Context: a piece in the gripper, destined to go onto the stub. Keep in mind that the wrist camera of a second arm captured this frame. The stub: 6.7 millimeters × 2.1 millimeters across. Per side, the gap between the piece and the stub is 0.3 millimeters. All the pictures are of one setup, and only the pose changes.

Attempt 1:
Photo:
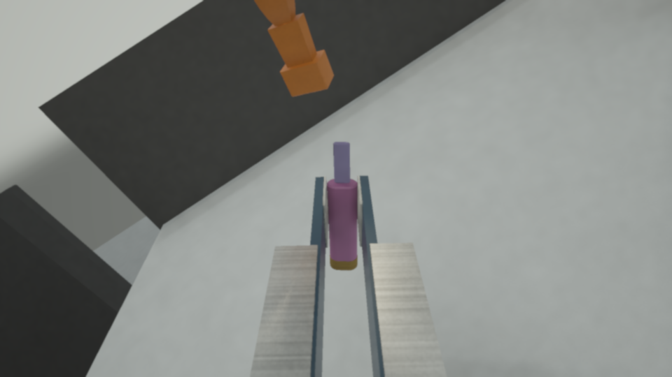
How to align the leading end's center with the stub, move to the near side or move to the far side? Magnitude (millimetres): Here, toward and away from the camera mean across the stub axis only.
1.7 mm to the near side
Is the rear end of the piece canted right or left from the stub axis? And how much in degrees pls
19° left
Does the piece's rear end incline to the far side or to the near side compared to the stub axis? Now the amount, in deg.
10° to the near side

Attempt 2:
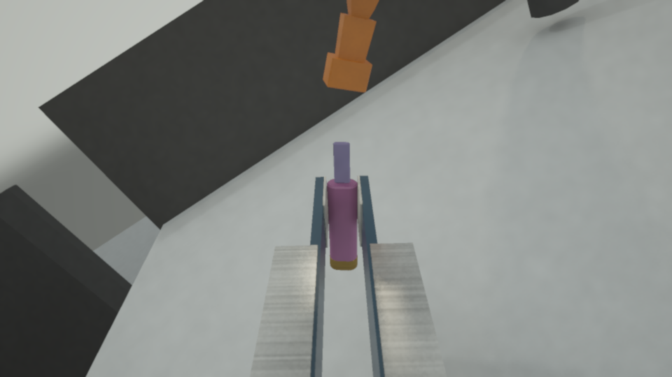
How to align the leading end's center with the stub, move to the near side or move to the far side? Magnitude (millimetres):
3.6 mm to the near side
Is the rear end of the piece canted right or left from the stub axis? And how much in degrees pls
13° right
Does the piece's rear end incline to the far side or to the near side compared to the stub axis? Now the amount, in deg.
0°

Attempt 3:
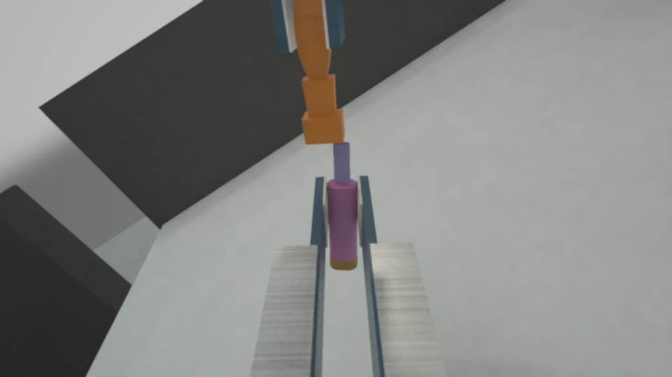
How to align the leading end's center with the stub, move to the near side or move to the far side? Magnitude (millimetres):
0.3 mm to the far side
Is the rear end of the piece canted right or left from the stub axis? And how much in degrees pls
4° left
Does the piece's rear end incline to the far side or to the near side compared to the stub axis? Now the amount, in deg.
1° to the near side
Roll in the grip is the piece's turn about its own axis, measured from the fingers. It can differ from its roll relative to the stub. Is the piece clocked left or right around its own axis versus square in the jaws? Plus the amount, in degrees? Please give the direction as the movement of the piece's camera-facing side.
0°

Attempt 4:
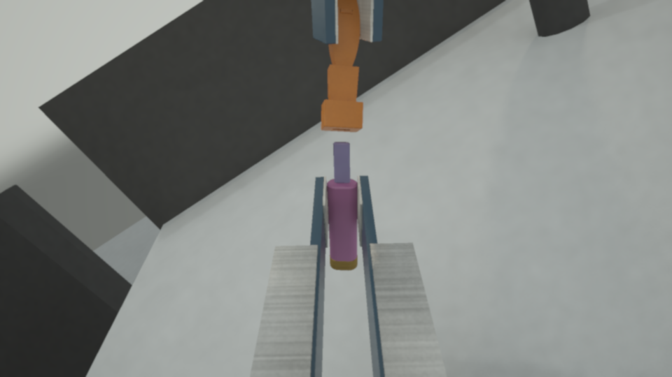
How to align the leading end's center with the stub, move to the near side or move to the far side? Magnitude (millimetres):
0.1 mm to the near side
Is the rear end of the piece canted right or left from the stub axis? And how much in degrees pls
3° right
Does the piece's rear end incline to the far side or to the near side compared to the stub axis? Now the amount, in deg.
30° to the far side
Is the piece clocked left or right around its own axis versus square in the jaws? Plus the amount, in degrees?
3° left

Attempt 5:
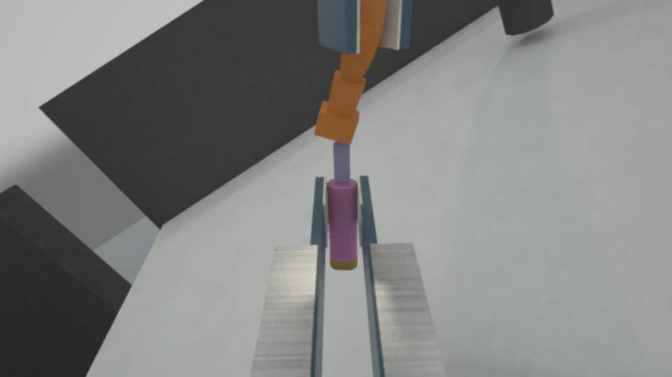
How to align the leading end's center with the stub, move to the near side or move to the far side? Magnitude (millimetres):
1.3 mm to the near side
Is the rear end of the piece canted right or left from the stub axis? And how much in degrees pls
16° right
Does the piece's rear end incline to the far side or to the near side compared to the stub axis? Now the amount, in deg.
11° to the near side
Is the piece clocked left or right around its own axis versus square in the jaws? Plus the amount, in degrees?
30° left

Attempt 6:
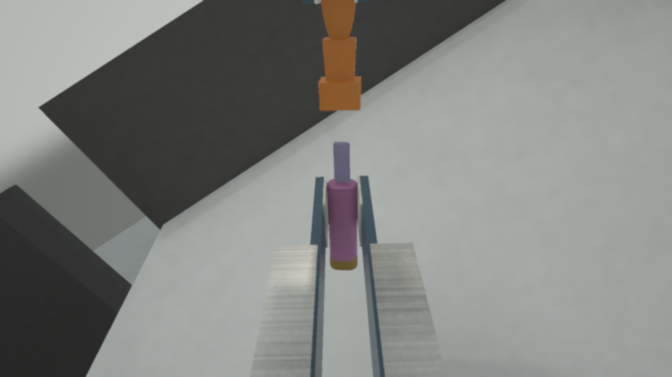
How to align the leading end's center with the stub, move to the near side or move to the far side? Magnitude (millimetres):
0.0 mm
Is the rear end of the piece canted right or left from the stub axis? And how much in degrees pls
0°
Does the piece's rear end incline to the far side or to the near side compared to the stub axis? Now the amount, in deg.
0°

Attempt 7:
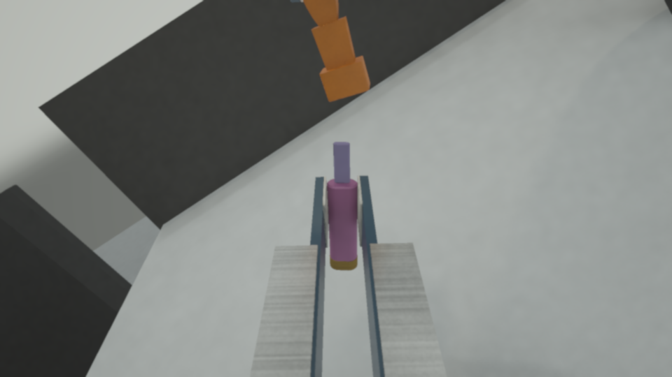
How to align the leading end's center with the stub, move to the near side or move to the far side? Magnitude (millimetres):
3.0 mm to the far side
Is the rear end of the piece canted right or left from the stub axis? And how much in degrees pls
17° left
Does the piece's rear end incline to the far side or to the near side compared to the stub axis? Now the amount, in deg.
1° to the far side
